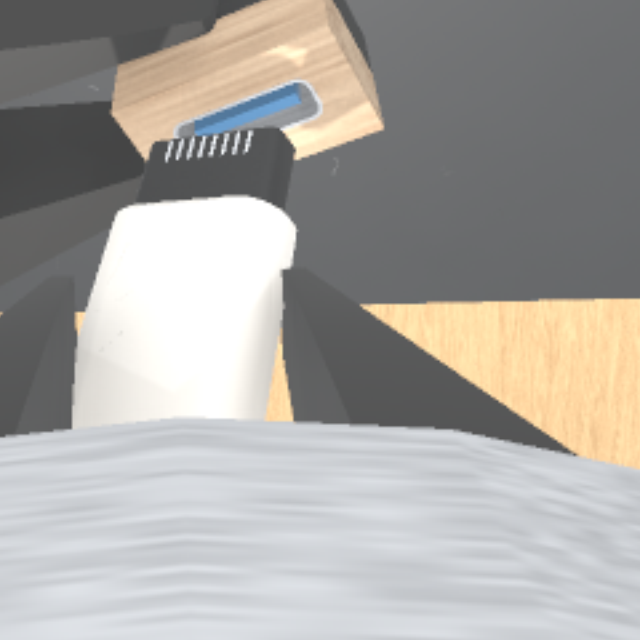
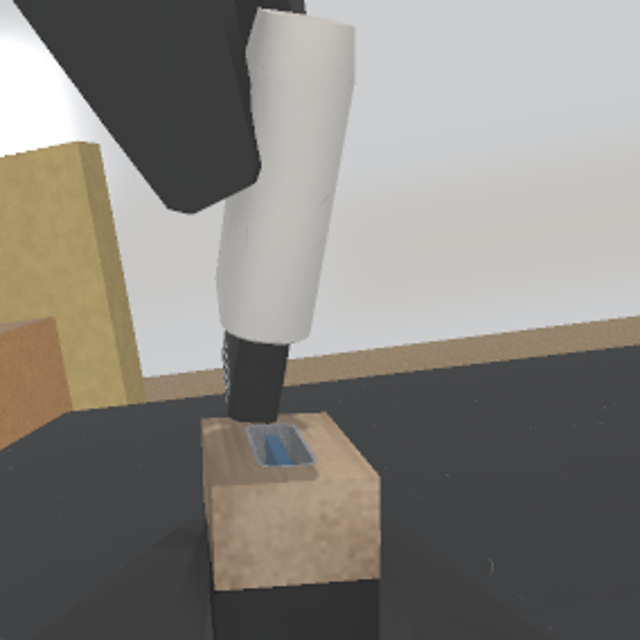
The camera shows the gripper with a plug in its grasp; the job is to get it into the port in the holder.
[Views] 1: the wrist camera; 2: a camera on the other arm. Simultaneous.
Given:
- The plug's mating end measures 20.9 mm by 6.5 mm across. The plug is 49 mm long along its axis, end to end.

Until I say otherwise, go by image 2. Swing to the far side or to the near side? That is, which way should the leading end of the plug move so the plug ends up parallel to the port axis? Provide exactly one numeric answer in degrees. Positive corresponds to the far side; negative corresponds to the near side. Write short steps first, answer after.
If it were straight, the plug would be seen about 79° from end-on
It's seen about 63° from end-on
Its rear end leans 79 - 63 = 16° to the near side, so its leading end points to the far side
Answer: -16
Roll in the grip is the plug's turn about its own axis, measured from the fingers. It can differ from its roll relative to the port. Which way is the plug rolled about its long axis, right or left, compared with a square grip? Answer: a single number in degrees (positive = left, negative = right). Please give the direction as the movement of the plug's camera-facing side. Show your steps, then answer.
Across its leading end, its midline runs from (224, 383) to (270, 387)
Square in the fingers, that would run from (226, 378) to (268, 392)
So it's rolled about 29° right
Answer: -29
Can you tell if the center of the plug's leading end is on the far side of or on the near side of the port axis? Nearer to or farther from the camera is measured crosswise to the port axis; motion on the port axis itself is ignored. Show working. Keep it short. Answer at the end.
Image 2: leading end at (247, 385), port at (278, 443)
Image 1: leading end at (222, 146), port at (247, 120)
Let g be the gap along the axis, d the offset away from image 2's camera, and s the offset to the right in image 2
s ≈ -4.2 mm
In image 2 it looks 8.1 mm out along the axis: 0.96 g + 0.27 d = 8.1
In image 1 it looks -3.6 mm across the axis (right is positive): 0.95 d + 0.31 s = -3.6
Solving: g = 9.1 mm, d = -2.4 mm
Answer: near side
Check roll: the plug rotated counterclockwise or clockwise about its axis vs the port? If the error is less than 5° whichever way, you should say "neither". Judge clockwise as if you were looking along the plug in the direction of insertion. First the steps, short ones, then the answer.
Across its leading end, its midline runs from (224, 383) to (270, 387)
Matched to the port, that would run from (224, 383) to (270, 387)
So it's rolled about 0°
Answer: neither
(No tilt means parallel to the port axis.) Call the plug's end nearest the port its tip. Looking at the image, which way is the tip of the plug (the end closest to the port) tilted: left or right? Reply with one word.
left
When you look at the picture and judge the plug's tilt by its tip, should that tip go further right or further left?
The tip should go further right.
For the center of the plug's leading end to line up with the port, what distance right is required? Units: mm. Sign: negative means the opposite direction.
4.2
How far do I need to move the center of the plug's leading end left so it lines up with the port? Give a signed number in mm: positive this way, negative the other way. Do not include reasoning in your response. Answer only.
-4.2
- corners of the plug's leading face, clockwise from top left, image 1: (148, 141), (279, 124), (300, 152), (170, 166)
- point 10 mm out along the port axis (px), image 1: (248, 167)
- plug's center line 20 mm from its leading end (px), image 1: (190, 277)
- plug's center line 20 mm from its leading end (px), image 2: (267, 250)
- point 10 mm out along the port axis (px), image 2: (276, 374)
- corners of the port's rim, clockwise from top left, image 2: (247, 426), (291, 424), (315, 463), (262, 466)
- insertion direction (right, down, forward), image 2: [0.02, 1.00, 0.08]
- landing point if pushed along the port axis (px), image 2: (248, 448)
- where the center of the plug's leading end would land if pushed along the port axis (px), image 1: (222, 104)
